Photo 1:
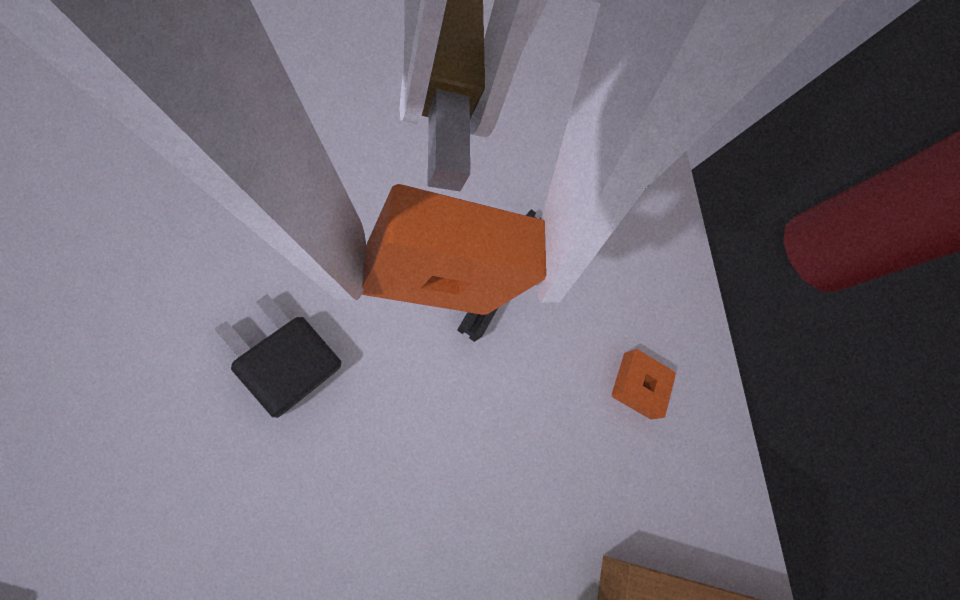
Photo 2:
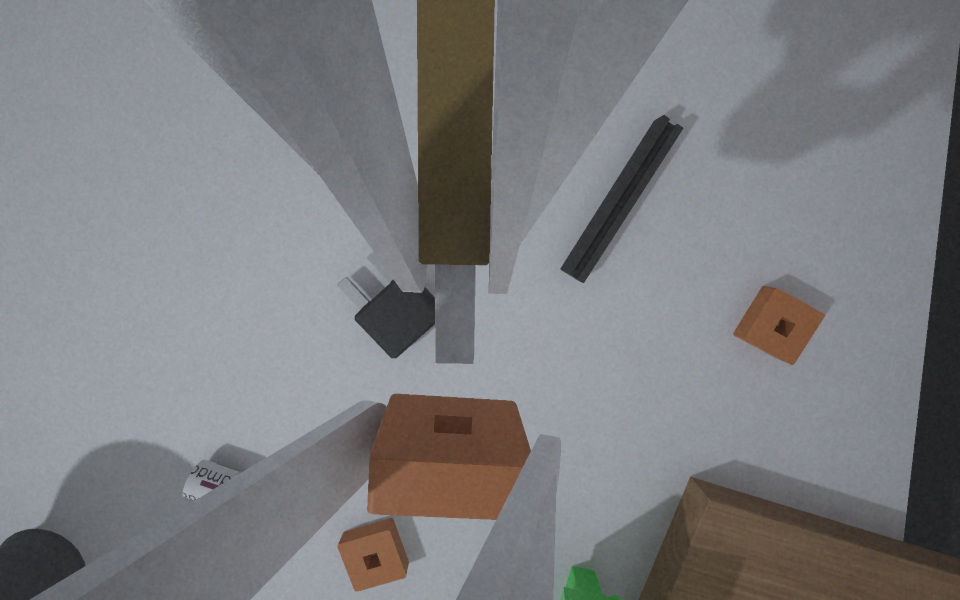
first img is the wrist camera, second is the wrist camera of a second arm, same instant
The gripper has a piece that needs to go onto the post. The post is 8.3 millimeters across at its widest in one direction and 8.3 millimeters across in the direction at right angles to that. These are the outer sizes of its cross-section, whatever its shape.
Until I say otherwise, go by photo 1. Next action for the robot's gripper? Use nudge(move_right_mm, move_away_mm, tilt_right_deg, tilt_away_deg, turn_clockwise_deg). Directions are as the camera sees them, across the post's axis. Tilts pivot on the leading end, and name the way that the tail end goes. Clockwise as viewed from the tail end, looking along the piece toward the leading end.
nudge(-0.4, 2.0, 4, 1, -4)

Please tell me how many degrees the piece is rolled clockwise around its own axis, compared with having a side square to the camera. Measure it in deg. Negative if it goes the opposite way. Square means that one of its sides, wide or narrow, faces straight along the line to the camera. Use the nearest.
17

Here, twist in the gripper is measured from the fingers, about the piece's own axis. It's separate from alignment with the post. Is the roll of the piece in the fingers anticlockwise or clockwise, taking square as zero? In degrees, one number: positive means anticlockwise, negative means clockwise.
-22

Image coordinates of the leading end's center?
(449, 235)

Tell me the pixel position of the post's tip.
(448, 180)

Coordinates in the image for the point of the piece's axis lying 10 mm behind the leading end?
(446, 277)

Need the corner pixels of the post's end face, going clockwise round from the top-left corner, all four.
(435, 168), (470, 174), (460, 191), (427, 186)

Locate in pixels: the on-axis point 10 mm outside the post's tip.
(448, 218)

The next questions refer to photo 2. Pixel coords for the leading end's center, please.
(453, 424)

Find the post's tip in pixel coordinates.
(455, 357)

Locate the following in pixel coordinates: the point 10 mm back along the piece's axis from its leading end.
(450, 464)

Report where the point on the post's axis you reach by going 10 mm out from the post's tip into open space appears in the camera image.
(455, 399)

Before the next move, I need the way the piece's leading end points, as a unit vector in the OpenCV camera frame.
[0.09, -0.98, -0.18]

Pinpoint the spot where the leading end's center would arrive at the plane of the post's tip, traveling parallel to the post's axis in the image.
(454, 360)

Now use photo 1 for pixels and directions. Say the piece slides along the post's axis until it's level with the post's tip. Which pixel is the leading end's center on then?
(450, 175)

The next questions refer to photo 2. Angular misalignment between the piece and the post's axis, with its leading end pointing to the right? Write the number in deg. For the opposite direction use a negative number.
4

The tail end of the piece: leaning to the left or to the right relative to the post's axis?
left

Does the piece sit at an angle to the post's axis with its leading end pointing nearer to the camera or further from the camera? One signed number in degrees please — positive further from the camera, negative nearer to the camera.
0
